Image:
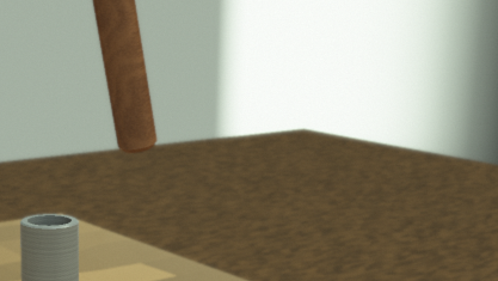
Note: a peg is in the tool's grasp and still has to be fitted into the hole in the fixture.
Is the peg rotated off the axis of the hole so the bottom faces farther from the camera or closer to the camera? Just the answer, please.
farther
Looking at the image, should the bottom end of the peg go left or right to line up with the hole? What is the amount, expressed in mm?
25 mm left
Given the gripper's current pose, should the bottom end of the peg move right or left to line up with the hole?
left
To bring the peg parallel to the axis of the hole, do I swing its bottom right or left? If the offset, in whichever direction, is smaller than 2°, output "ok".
left
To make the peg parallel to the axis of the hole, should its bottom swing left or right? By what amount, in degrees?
10° left
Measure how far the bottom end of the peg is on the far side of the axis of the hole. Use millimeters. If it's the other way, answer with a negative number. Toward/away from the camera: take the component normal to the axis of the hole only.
27
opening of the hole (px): (49, 220)
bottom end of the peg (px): (138, 148)
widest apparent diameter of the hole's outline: 44 px
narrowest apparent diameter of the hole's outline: 10 px
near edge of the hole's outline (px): (48, 225)
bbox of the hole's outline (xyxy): [27, 215, 71, 225]
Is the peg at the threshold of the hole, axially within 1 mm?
no
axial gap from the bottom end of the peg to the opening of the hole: 15 mm
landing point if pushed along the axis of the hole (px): (137, 199)
